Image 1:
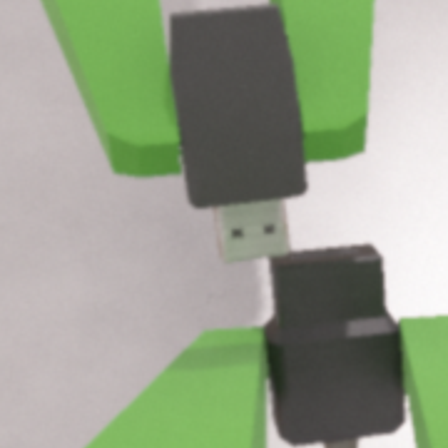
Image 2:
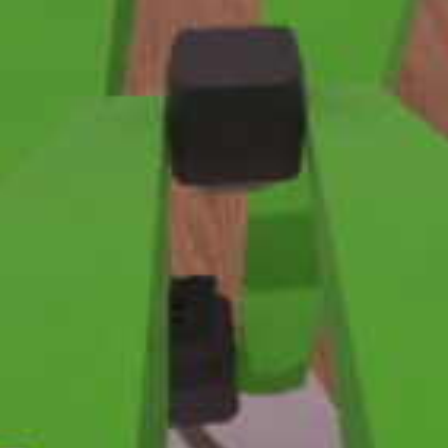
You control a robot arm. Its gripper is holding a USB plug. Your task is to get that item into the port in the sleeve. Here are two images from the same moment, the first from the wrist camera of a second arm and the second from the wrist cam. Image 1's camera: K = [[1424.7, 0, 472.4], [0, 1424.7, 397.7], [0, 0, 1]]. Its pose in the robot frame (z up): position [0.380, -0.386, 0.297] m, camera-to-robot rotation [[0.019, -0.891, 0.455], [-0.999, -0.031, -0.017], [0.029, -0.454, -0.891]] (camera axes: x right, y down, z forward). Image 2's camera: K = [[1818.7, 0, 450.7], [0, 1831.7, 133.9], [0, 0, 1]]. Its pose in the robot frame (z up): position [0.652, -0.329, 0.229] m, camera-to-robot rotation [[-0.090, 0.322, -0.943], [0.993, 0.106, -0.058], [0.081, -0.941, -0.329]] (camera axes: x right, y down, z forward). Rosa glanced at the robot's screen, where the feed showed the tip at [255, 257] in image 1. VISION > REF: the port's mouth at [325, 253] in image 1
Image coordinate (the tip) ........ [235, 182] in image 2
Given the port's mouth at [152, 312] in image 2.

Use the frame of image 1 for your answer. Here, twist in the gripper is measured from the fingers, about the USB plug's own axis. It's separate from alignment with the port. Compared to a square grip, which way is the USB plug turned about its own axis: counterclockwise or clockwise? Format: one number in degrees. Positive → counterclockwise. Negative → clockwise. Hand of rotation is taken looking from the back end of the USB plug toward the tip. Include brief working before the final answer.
Across its tip, its midline runs from [220, 261] to [291, 252]
Square in the fingers, that would run from [220, 261] to [291, 252]
So it's rolled about 0°
=> 0
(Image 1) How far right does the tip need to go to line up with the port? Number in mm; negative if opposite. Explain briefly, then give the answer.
Tip at [255, 257], port at [325, 253]
Gap along the axis ≈ 3.5 mm
Pushed straight in, it lands at [258, 286]
Its miss has a component of 68.8 px left
Scale that way ≈ 8.27 px/mm
Offset = 68.8 / 8.27 = 8.3 mm
=> 8.3
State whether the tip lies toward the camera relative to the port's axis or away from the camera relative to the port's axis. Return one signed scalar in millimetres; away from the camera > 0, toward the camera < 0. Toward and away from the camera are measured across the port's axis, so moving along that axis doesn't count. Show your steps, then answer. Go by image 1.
Image 1: tip at [255, 257], port at [325, 253]
Image 2: tip at [235, 182], port at [152, 312]
Let g be the gap along the axis, d the offset away from image 1's camera, and s the offset to the right in image 1
s ≈ -8.3 mm
In image 1 it looks 0.2 mm out along the axis: 0.97 g + 0.23 d + 0.01 s = 0.2
In image 2 it looks 12.0 mm out along the axis: 0.37 g - 0.91 d + 0.21 s = 12.0
Solving: g = 3.5 mm, d = -13.7 mm
=> -13.7
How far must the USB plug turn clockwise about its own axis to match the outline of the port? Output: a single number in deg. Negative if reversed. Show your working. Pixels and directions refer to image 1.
Across its tip, its midline runs from [220, 261] to [291, 252]
Matched to the port, that would run from [220, 261] to [291, 252]
So it's rolled about 0°
=> 0
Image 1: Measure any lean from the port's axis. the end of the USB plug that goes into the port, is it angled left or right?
right
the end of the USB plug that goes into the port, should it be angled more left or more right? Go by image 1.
left
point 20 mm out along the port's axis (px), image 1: [311, 93]
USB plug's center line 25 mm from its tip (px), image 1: [227, 36]
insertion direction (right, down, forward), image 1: [0.05, 0.94, 0.33]
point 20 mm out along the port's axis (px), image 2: [139, 236]
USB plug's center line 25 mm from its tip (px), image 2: [236, 70]
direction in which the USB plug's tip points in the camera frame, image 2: [-0.11, 0.45, 0.89]
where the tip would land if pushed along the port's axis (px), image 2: [236, 196]
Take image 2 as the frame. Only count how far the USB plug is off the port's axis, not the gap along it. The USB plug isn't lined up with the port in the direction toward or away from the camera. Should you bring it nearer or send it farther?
Nearer
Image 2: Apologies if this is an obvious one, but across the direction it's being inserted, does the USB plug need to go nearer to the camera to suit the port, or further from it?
nearer
